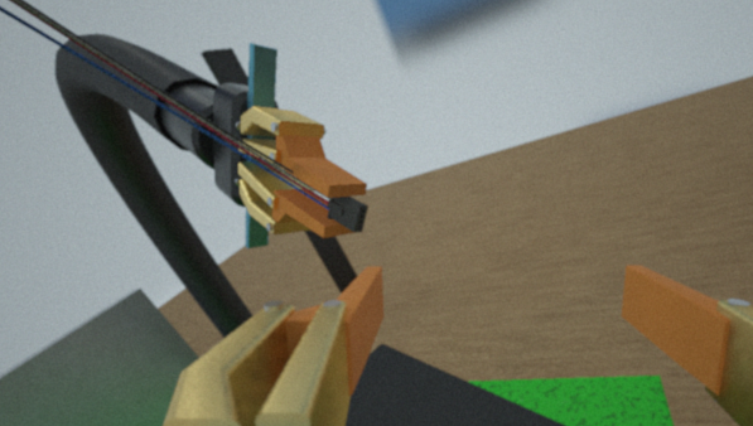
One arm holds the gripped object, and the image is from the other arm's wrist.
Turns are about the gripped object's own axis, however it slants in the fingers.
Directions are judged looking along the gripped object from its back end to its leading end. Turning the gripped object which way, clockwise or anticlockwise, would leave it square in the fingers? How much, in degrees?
8° clockwise

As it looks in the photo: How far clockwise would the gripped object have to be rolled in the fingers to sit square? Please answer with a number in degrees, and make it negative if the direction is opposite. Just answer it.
-8

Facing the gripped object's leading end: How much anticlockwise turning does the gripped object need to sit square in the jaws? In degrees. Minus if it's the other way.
8

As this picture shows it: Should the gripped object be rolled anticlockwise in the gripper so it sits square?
yes
